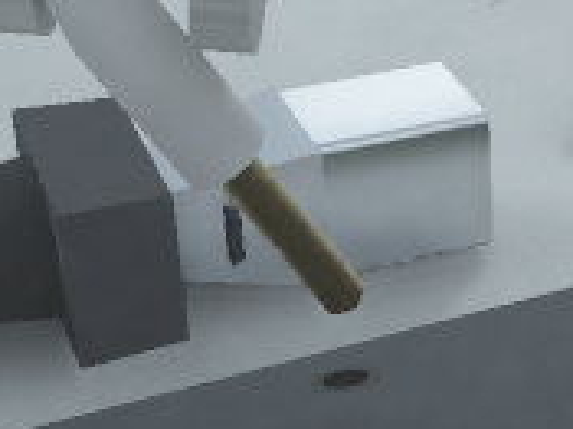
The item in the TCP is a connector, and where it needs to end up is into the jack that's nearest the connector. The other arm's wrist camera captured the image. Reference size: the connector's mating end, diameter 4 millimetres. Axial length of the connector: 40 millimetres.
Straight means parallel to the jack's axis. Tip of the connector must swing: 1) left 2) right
1

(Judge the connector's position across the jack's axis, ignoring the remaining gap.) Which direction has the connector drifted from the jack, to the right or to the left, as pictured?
It has drifted to the right.

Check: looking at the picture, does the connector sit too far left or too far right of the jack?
Too far right

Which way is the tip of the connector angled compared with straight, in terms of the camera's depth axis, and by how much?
Away from the camera, 16°

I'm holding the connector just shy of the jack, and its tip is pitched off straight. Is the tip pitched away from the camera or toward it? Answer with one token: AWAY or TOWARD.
AWAY

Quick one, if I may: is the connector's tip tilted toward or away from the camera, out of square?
Away
